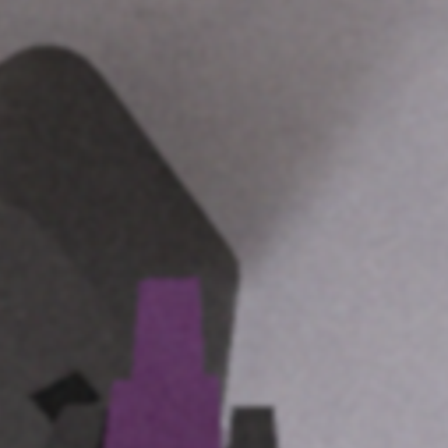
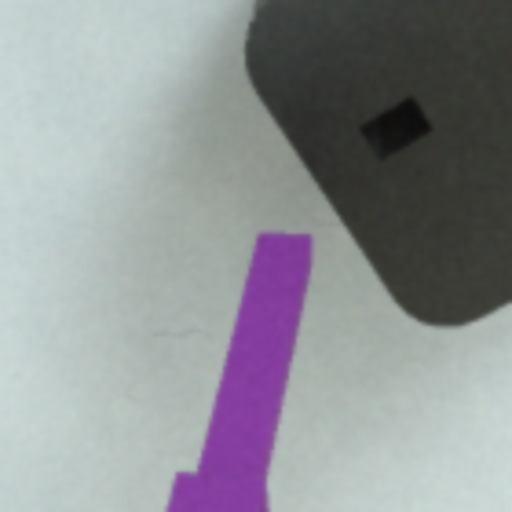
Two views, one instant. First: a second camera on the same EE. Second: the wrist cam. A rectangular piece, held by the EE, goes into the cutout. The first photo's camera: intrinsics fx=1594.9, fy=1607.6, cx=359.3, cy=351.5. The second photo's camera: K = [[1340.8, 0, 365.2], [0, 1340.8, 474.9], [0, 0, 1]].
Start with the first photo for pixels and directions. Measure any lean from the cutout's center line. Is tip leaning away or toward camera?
away
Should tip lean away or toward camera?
toward
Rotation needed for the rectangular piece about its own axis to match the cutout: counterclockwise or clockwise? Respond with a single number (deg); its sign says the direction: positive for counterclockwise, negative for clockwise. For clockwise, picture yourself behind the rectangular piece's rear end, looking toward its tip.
+32
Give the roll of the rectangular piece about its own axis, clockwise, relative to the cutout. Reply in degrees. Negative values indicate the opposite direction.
+32
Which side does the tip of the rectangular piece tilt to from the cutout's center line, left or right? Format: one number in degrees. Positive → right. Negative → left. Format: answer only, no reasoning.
-2
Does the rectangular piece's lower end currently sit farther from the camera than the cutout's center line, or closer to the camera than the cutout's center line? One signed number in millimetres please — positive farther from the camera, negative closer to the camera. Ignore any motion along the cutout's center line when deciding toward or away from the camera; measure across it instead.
-21
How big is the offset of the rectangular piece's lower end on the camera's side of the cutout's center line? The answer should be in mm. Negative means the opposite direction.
+21
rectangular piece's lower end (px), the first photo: [170, 296]
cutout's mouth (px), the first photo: [65, 397]
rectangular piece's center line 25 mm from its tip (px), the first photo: [169, 354]
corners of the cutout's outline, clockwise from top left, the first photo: [27, 396], [78, 368], [103, 398], [53, 425]
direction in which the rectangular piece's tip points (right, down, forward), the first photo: [-0.11, -0.30, 0.95]
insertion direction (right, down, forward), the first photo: [0.00, -0.54, 0.84]
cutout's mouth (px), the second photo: [396, 128]
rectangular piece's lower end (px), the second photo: [286, 246]
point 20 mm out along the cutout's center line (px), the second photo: [399, 181]
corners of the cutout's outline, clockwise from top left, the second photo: [358, 127], [413, 94], [434, 130], [380, 162]
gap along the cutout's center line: 1 mm
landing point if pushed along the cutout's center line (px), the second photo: [286, 242]
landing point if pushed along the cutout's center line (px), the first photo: [171, 291]
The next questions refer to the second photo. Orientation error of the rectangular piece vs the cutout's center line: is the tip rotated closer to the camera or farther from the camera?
closer
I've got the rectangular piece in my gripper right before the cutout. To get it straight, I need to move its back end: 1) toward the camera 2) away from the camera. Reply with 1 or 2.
1
